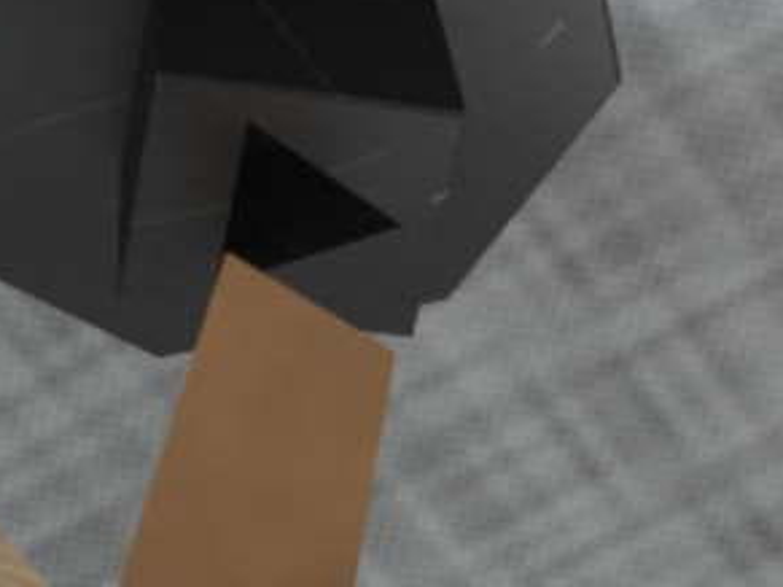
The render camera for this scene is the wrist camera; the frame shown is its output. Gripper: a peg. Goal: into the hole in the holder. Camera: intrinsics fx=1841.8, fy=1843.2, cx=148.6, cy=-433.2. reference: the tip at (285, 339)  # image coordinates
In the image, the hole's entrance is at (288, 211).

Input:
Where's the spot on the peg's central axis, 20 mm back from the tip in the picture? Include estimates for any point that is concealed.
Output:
(232, 544)
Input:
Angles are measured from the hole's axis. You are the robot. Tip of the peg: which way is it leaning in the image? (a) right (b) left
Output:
a
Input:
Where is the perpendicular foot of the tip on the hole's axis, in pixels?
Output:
(298, 295)
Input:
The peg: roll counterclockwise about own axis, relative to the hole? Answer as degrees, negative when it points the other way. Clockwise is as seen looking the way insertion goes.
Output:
+12.3
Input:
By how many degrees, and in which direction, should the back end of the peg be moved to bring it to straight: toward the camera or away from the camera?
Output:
3.3°, away from the camera
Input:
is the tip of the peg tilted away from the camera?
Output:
yes
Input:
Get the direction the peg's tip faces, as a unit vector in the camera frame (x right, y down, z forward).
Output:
[0.24, -0.28, 0.93]
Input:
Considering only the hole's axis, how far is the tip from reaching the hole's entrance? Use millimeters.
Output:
10 mm
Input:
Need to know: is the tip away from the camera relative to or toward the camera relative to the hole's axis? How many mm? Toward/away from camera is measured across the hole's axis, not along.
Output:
Away, 4 mm
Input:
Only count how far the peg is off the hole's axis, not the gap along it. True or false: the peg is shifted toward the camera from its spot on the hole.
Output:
False
